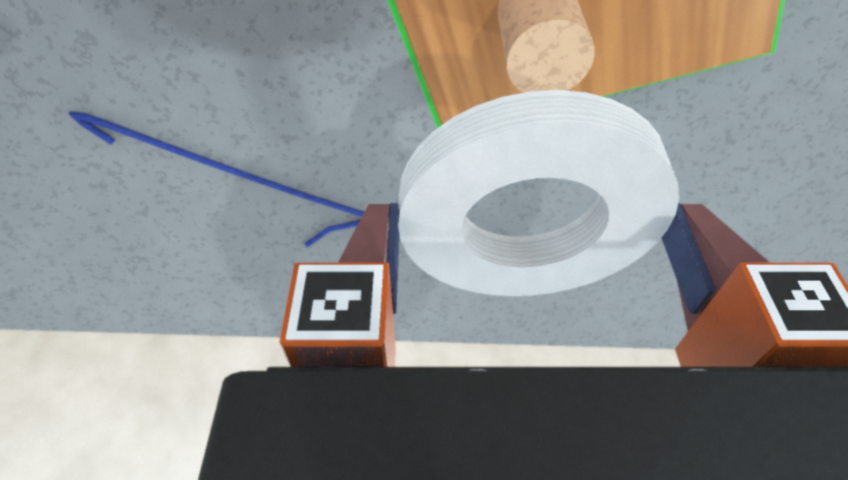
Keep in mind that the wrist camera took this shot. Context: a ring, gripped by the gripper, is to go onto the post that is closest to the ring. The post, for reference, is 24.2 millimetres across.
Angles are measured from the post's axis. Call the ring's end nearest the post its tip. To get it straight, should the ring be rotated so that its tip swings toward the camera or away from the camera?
Away from the camera
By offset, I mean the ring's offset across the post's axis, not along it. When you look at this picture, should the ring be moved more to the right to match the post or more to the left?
right
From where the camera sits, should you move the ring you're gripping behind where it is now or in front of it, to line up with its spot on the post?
In front
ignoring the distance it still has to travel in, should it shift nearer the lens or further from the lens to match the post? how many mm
nearer the lens, 5 mm
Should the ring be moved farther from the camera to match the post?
No
